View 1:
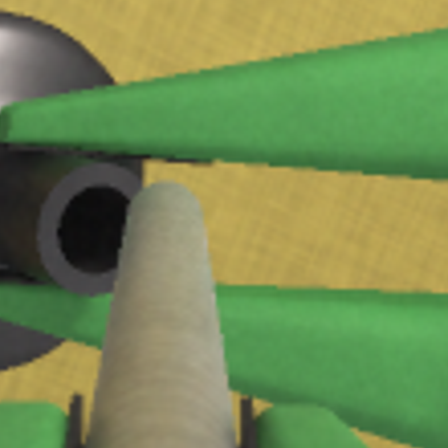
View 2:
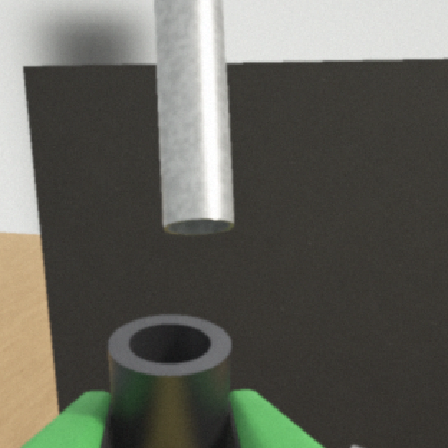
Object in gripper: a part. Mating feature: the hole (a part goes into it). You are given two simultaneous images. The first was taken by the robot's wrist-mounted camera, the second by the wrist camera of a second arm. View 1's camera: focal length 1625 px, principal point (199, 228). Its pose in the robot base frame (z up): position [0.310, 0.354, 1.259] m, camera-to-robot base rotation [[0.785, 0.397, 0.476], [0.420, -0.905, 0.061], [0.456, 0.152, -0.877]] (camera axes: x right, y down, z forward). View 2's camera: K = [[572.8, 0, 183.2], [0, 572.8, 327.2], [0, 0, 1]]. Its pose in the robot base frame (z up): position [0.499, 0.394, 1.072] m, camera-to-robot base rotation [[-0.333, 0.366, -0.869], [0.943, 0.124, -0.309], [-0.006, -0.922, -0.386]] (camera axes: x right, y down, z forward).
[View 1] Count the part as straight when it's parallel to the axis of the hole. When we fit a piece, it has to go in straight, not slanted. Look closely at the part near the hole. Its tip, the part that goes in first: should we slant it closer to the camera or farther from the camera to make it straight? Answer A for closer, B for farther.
A
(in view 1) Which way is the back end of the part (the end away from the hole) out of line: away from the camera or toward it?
Toward it
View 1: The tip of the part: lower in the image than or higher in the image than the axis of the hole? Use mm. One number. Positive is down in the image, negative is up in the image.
-4
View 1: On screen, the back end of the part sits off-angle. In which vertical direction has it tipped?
Down
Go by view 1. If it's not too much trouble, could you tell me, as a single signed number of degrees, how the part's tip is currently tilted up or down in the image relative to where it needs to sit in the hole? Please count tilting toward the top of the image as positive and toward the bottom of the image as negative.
+8°
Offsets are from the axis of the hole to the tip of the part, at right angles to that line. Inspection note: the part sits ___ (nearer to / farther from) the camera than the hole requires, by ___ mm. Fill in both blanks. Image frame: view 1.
Nearer to, 1 mm
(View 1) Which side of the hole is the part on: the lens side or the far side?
the lens side
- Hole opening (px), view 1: (98, 229)
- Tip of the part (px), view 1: (165, 218)
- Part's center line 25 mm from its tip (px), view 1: (164, 246)
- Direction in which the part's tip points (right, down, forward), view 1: [-0.02, -0.15, 0.99]
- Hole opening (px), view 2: (169, 342)
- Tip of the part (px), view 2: (198, 227)
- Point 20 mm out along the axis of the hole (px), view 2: (169, 228)
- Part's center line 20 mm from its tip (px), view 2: (192, 100)
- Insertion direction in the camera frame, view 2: [-0.01, 0.88, 0.47]
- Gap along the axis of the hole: 20 mm
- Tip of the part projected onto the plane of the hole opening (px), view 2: (196, 340)
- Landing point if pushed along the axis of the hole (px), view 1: (98, 200)
